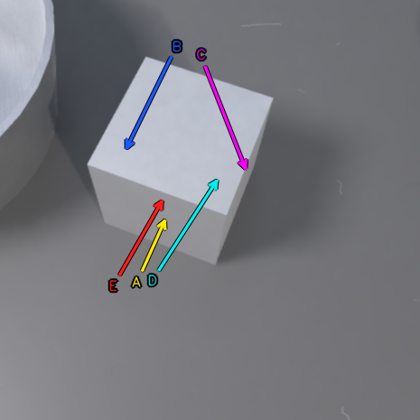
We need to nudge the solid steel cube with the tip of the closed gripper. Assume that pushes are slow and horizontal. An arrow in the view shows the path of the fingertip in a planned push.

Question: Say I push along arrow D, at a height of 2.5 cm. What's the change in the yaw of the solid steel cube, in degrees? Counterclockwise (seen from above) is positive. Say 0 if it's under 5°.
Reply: 36
